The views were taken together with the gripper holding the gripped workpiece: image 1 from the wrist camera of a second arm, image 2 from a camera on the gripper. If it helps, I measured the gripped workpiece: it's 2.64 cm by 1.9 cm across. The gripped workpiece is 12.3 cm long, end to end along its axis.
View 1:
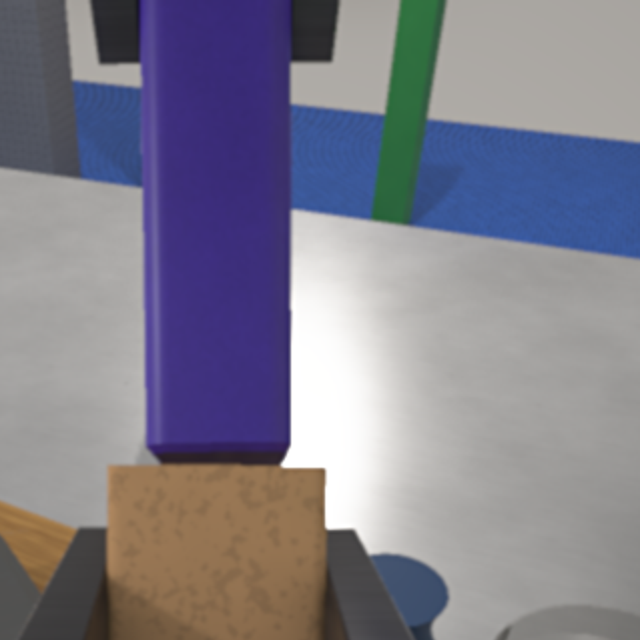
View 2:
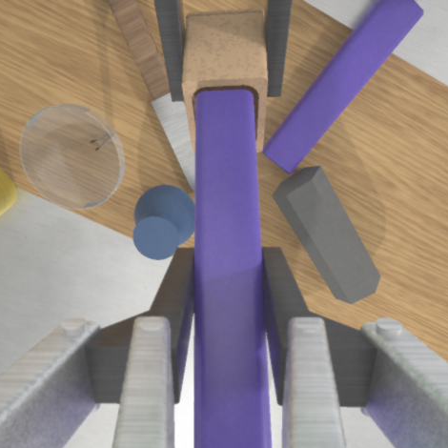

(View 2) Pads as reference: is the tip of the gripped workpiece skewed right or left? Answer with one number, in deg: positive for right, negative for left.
-1
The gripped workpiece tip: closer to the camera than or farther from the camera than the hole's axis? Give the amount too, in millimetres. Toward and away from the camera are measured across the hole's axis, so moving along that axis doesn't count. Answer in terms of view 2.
2.8 mm closer
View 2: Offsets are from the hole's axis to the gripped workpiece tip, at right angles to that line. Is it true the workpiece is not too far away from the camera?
Yes
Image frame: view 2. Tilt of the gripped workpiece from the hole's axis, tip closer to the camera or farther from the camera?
closer
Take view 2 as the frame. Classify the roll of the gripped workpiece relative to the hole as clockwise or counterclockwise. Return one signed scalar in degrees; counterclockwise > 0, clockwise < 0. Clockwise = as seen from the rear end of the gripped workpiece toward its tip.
-2
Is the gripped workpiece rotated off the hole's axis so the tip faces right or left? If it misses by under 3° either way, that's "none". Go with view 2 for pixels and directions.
none
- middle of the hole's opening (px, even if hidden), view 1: (217, 474)
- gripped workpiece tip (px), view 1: (221, 462)
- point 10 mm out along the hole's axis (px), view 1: (217, 403)
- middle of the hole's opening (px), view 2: (226, 120)
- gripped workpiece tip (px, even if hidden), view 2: (224, 117)
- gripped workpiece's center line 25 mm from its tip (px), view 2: (225, 178)
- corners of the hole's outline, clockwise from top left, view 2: (190, 87), (259, 84), (256, 148), (198, 150)
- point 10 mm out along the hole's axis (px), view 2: (226, 142)
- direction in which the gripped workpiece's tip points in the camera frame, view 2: [-0.01, -0.94, 0.34]
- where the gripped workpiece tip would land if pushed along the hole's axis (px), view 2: (224, 114)
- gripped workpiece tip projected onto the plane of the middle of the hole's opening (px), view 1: (220, 472)
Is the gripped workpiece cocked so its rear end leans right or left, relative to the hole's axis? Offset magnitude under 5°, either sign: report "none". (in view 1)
none
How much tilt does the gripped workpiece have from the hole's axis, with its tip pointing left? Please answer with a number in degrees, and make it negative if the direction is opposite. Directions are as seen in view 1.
-1
